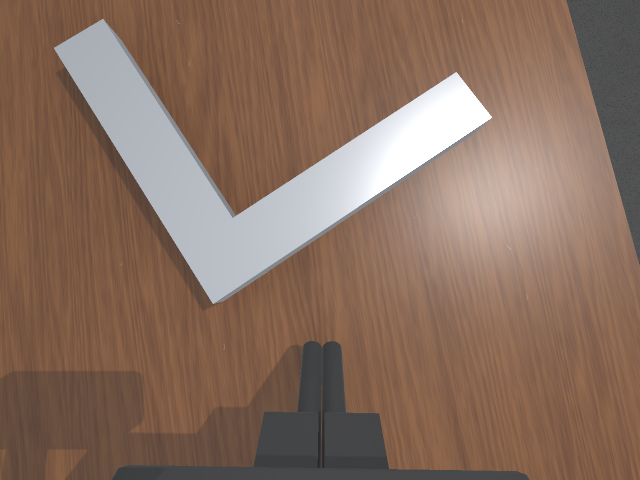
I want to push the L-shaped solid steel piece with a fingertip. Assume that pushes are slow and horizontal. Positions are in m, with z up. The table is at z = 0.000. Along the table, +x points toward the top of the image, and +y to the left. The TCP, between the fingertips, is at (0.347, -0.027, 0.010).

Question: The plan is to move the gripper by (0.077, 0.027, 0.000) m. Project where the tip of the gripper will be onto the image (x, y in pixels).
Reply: (269, 200)

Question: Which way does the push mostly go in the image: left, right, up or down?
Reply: up

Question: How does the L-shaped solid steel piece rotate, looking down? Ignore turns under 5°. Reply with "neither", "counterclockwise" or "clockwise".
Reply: neither
